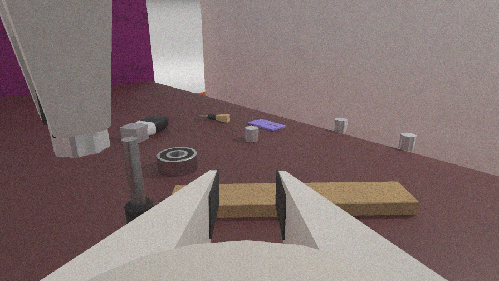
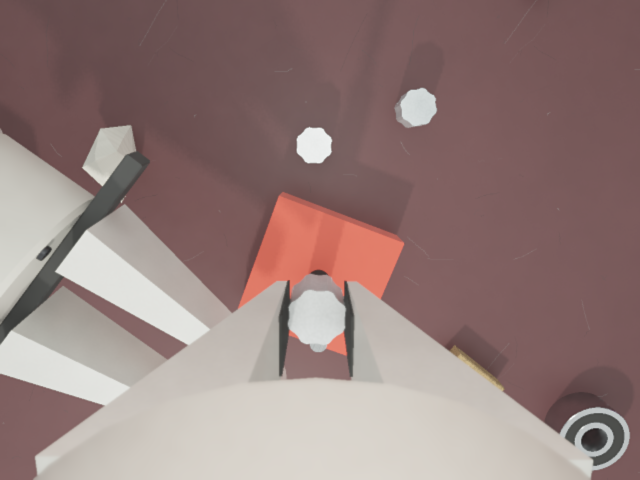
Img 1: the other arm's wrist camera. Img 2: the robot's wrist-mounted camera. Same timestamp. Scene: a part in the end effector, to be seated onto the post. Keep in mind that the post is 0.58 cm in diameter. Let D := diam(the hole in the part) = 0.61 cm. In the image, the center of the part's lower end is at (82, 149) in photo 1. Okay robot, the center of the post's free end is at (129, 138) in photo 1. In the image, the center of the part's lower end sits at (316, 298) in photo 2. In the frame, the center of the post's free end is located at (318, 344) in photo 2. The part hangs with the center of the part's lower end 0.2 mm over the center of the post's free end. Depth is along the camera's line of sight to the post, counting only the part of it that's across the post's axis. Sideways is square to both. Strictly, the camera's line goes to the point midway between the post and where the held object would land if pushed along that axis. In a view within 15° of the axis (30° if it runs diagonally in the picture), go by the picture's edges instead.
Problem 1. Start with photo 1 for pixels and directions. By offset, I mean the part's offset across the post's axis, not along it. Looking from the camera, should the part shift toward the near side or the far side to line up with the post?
Far side
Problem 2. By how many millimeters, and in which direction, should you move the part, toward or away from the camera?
5 mm away from the camera
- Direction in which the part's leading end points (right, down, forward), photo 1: [0.01, 0.94, 0.33]
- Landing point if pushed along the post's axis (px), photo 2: (316, 298)
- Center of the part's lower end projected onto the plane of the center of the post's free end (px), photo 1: (83, 149)
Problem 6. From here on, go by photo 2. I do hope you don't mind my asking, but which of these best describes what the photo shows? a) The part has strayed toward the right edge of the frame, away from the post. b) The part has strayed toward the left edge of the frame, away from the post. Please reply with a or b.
b
